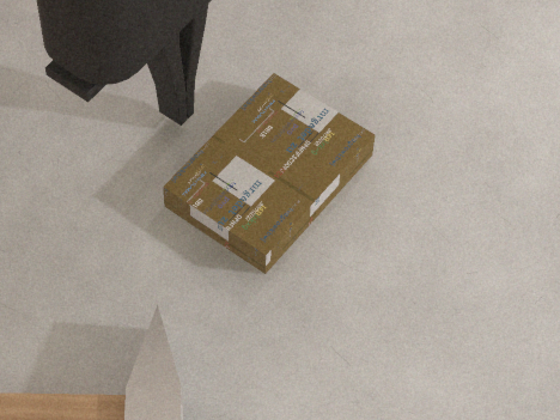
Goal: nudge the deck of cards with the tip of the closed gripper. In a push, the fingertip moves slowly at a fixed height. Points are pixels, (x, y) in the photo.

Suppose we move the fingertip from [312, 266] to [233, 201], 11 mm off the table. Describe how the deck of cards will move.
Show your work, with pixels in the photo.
In the photo, it goes mostly left.
The center of mass is at [269, 170].
The push's line passes below the center of mass.
Pushing left, below the center of mass, turns it clockwise.
Answer: It slides, and turns clockwise by about 30° (seen from above).
